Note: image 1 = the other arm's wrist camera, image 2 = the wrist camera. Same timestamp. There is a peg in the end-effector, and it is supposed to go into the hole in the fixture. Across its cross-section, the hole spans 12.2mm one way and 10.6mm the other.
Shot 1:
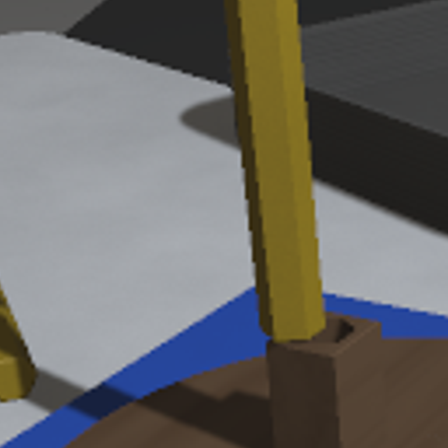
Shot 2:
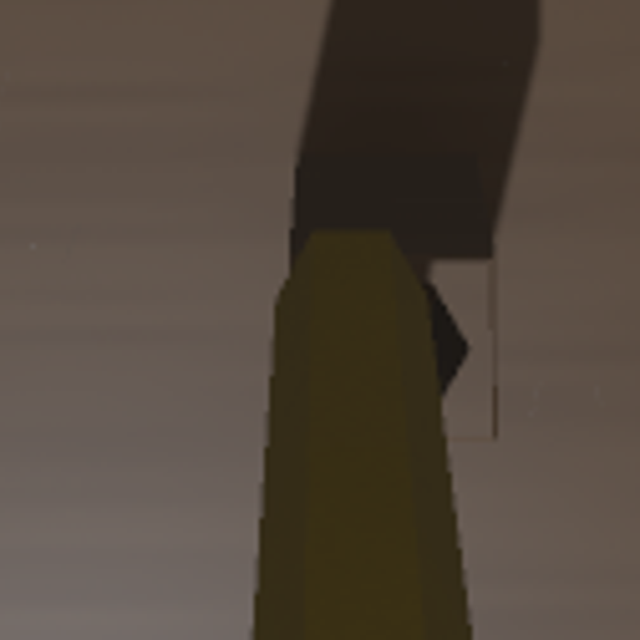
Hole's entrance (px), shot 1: [323, 330]
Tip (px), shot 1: [293, 331]
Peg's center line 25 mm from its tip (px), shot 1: [280, 200]
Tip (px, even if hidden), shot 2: [351, 294]
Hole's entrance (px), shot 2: [392, 349]
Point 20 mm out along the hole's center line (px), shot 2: [399, 466]
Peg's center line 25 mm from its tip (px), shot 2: [355, 427]
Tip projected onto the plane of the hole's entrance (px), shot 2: [351, 292]
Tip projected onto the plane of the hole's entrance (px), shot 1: [293, 333]
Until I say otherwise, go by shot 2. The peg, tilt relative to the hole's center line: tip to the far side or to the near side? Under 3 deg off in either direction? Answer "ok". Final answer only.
ok
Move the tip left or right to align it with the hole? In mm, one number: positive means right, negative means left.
+3
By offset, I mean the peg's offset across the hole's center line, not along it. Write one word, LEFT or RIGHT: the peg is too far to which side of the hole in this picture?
LEFT
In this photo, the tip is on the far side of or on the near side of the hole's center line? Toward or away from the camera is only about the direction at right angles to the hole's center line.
Near side
